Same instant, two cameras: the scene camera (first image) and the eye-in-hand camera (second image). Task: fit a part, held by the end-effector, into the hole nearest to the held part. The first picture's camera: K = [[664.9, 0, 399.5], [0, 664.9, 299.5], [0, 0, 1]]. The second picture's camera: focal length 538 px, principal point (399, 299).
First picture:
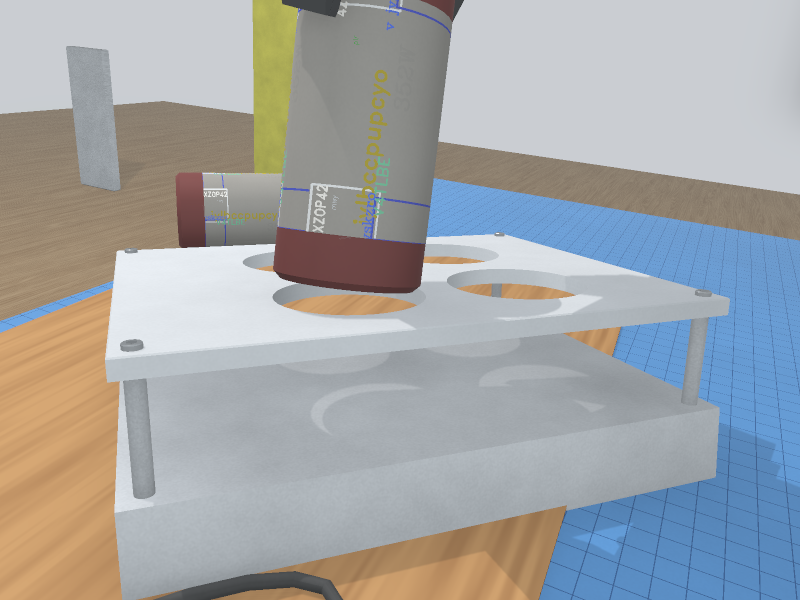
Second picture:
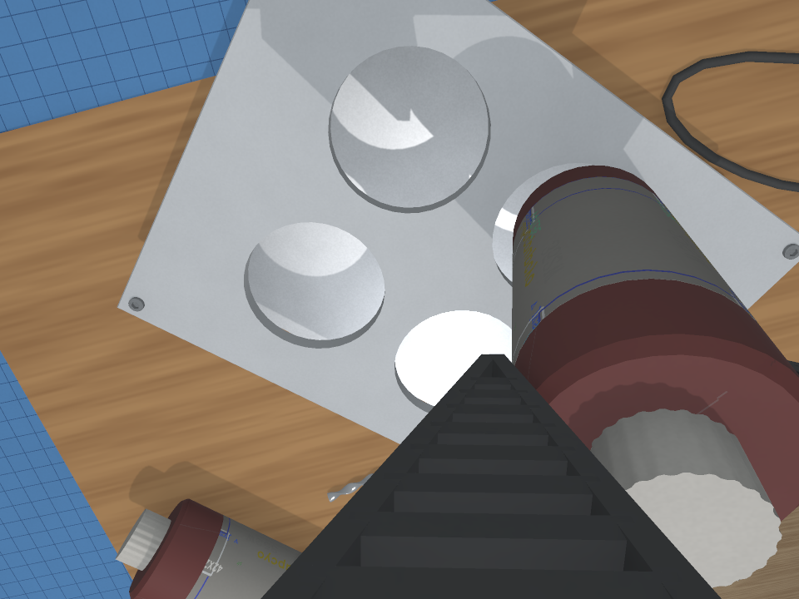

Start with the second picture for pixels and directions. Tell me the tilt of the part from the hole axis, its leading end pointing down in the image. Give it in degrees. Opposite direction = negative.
0

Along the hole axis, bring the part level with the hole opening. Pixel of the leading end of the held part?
(581, 230)

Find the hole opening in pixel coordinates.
(567, 237)

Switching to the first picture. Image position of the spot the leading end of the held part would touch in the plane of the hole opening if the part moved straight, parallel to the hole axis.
(346, 298)

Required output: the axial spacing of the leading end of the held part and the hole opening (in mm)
5 mm

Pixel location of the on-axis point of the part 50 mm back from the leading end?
(365, 111)

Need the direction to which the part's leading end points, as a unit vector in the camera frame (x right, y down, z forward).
[-0.12, 0.99, 0.11]

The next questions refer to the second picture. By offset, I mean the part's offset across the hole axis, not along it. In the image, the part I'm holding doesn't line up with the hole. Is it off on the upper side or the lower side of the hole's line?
upper

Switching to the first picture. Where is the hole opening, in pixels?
(349, 294)

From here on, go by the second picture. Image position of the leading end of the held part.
(586, 235)

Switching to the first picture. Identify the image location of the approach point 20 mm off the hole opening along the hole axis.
(349, 229)

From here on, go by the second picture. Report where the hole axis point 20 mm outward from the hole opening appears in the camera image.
(585, 263)

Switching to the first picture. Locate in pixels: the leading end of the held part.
(346, 283)

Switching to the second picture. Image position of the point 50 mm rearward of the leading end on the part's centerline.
(612, 316)

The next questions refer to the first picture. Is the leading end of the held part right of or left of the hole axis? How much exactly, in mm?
Left, 1 mm

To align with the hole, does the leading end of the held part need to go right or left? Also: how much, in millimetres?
Right, 1 mm
